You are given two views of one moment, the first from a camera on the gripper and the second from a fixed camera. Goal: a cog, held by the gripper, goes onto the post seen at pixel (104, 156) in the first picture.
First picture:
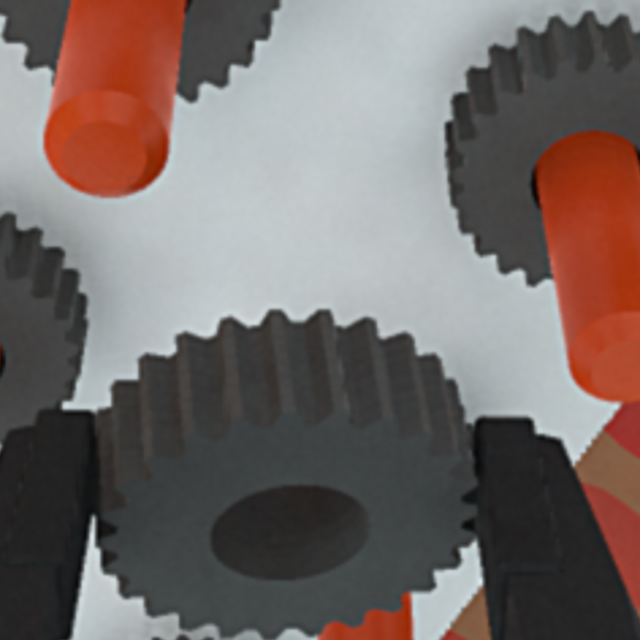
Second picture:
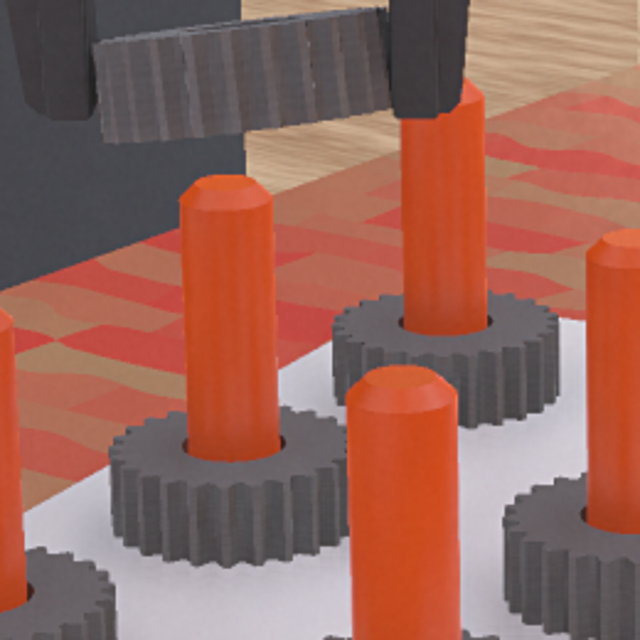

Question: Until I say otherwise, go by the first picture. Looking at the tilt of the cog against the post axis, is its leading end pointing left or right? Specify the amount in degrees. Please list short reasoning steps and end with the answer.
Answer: Leading end at (277, 433)
10 mm back along its center line: (289, 528)
If it were straight, that would be at (276, 513)
The difference has a component of 15.7 px right
At about 12.2 px/mm, that's 15.7 / 12.2 = 1.3 mm
Its rear end leans asin(1.3 / 10) = 7° that way, so its leading end points left
Answer: left, 7°
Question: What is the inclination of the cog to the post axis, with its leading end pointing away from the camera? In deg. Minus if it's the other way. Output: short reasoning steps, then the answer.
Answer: If it were straight, the cog would be seen about 41° from end-on
It's seen about 52° from end-on
Its rear end leans 52 - 41 = 11° away from the camera, so its leading end points toward the camera
Answer: -11
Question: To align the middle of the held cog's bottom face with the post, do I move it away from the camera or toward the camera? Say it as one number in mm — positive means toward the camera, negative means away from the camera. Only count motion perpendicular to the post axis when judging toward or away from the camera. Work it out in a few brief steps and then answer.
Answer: The first picture: leading end at (277, 433), post at (104, 156)
The second picture: leading end at (251, 123), post at (401, 376)
Let g be the gap along the axis, d the offset away from the first picture's camera, and s the offset to the right in the first picture
s ≈ 17.4 mm
In the first picture it looks 20.9 mm out along the axis: 0.54 g + 0.84 d - 0.08 s = 20.9
In the second picture it looks 27.3 mm out along the axis: 0.95 g + 0.32 d + 0.05 s = 27.3
Solving: g = 24.1 mm, d = 11.0 mm
Answer: 11.0
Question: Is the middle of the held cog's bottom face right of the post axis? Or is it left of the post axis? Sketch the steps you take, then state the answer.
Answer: Leading end at (277, 433), post at (104, 156)
Gap along the axis ≈ 24.2 mm
Pushed straight on, it lands at (281, 269)
Its miss has a component of 185.6 px right
Scale that way ≈ 10.69 px/mm
Offset = 185.6 / 10.69 = 17.4 mm
Answer: right
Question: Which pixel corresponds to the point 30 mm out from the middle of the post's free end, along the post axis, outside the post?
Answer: (72, 359)
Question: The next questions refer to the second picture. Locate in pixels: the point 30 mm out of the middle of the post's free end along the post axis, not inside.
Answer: (395, 99)
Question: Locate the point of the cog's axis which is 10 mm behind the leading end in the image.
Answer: (239, 29)
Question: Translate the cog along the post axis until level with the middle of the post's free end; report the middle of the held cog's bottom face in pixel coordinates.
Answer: (258, 339)
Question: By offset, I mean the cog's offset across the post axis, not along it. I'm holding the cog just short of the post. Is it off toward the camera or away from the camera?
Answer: It's off away from the camera.
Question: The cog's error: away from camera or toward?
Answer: Away from the camera.
